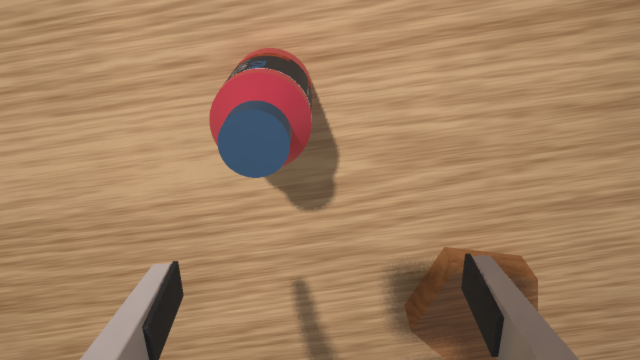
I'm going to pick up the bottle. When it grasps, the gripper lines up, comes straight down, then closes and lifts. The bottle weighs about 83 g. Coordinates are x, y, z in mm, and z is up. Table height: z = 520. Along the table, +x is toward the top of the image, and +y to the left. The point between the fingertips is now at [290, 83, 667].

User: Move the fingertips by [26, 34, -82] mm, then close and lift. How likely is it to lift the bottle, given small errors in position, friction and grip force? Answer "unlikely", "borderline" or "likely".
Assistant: likely

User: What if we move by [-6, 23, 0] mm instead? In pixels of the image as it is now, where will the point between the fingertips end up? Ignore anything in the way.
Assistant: [247, 292]

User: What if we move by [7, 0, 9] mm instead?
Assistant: [322, 270]
